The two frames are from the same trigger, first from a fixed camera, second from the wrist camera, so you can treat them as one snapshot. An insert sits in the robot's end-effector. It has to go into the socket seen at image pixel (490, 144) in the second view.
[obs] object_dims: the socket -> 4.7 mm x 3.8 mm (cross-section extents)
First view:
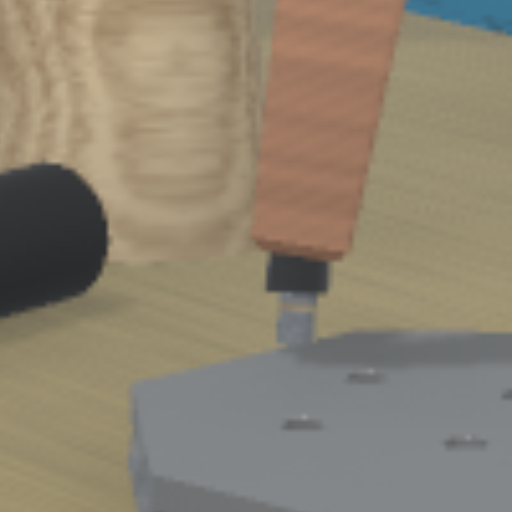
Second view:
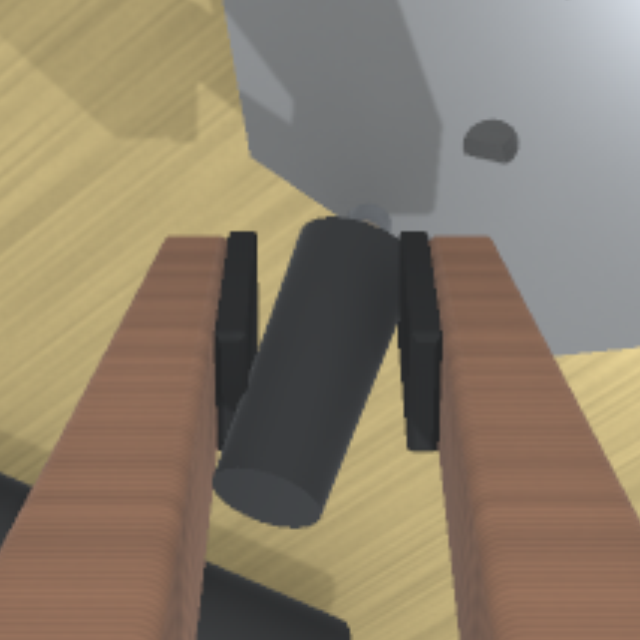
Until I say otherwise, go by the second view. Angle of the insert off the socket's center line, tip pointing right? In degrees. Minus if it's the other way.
11
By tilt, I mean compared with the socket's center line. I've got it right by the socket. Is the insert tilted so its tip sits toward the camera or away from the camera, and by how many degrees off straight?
Tip away from the camera, 4°
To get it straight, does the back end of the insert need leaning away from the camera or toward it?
Away from the camera
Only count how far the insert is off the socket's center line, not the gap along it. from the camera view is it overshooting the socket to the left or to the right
to the left
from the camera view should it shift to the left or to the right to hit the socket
to the right
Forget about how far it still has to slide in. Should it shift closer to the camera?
Yes
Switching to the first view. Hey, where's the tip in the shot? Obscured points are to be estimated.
(291, 344)
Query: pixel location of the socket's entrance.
(363, 377)
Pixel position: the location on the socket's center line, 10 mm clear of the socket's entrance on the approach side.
(367, 277)
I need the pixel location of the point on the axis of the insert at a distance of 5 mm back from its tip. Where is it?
(296, 294)
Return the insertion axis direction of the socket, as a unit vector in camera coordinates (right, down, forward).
[-0.03, 0.97, 0.24]
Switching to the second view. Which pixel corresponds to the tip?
(369, 223)
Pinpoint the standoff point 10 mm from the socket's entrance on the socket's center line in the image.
(501, 202)
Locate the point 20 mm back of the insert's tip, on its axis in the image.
(325, 342)
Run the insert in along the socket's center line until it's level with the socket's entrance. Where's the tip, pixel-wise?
(369, 220)
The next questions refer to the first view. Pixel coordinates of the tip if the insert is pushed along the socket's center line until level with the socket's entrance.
(291, 350)
